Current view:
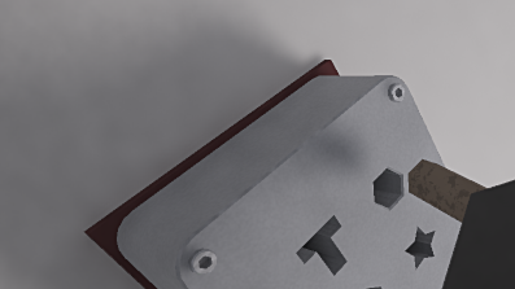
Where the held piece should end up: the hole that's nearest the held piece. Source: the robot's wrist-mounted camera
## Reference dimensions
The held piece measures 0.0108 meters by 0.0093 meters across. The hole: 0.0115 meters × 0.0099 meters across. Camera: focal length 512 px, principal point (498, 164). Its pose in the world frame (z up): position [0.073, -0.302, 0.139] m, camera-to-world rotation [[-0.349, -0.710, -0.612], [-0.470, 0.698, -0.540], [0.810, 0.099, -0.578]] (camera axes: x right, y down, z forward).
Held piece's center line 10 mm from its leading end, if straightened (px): (452, 182)
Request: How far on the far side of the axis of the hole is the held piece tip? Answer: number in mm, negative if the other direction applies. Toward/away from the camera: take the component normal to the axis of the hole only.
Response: -0.9
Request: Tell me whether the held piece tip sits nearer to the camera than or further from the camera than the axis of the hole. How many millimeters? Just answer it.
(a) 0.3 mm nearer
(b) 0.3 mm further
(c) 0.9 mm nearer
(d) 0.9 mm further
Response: c
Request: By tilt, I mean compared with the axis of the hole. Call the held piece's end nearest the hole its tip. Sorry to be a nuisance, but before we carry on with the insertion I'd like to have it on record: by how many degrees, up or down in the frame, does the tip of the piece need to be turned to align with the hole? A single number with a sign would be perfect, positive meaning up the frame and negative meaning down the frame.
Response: -13°
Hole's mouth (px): (389, 188)
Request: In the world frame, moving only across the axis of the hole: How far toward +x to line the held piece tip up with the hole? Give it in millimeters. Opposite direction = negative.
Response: -3.3
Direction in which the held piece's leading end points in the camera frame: [-0.70, -0.30, 0.65]
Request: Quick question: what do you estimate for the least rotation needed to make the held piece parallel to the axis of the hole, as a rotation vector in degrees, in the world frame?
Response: [14, 3, 0]
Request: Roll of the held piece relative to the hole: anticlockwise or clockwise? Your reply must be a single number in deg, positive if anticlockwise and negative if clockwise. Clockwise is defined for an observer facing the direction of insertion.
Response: 9
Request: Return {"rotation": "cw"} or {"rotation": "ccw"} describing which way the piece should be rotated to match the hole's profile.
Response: {"rotation": "cw"}
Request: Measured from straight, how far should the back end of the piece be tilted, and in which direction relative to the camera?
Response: 6°, away from the camera
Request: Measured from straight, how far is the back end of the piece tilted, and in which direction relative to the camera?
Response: 6°, toward the camera
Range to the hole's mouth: 14.5 cm
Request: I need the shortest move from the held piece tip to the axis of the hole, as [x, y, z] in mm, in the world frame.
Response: [-3.3, 3.0, 0.0]
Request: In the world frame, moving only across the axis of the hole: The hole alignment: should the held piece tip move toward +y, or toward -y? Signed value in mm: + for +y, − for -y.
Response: 3.0
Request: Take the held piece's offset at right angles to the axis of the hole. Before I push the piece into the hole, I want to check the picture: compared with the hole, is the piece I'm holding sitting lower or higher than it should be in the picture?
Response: higher
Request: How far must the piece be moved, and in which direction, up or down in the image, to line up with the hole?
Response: 4.4 mm down
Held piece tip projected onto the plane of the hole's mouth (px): (389, 172)
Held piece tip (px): (423, 177)
